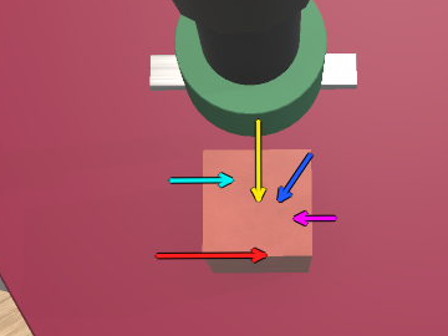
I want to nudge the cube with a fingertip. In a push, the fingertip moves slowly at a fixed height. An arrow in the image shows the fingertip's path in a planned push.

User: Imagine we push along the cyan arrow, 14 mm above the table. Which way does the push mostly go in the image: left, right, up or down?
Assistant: right

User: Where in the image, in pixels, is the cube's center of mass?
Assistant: [259, 215]

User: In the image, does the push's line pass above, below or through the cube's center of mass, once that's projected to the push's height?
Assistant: Above it

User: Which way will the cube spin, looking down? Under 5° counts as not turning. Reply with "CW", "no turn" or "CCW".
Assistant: CW
